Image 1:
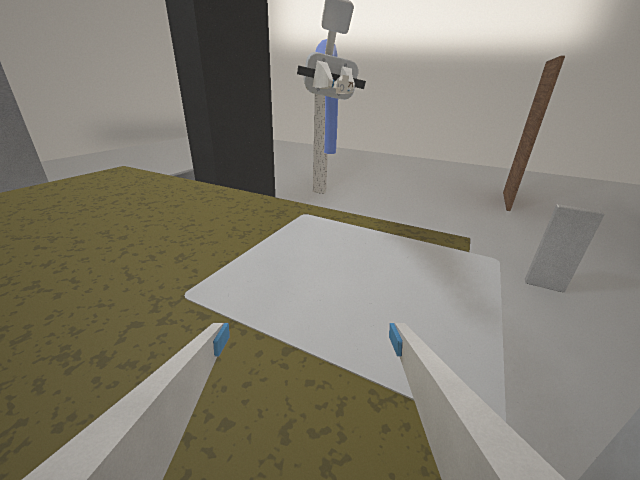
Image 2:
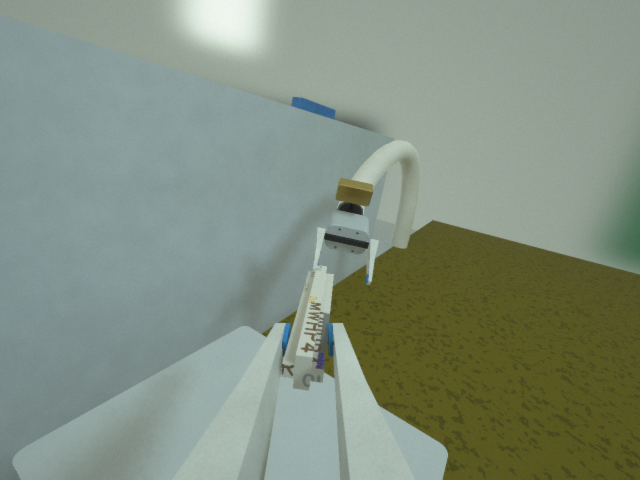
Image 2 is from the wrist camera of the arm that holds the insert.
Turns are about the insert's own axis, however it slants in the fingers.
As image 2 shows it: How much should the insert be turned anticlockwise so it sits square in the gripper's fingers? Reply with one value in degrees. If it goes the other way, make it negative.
5
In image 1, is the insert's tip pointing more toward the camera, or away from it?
Toward
